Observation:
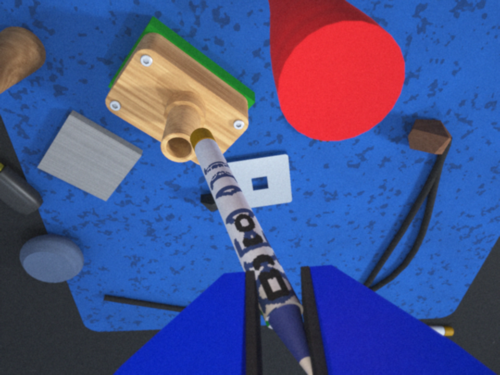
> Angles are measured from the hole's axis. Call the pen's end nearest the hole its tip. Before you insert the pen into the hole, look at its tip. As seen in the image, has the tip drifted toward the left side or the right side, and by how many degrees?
The left side, 15 degrees

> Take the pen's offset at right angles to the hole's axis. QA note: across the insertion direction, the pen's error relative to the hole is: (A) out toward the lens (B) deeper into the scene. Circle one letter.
A

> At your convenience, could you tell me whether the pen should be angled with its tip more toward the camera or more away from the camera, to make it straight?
Toward

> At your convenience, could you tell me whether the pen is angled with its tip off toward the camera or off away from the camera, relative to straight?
Away

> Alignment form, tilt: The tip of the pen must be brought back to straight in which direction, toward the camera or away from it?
The tip must be brought back 10° toward the camera.

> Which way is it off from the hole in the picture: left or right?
Right
